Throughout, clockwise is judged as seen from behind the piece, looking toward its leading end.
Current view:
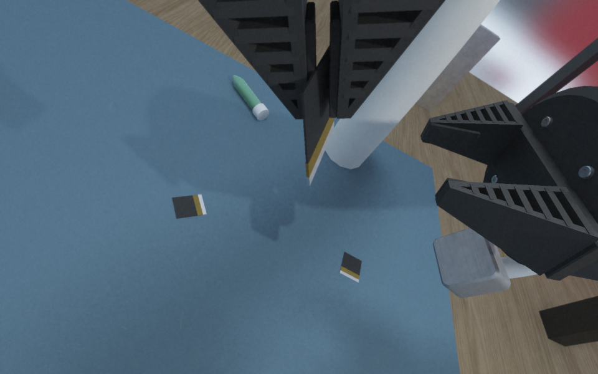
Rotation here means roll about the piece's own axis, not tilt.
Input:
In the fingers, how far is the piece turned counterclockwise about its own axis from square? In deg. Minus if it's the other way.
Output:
-17
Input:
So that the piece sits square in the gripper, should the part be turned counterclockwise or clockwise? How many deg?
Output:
counterclockwise, 17°
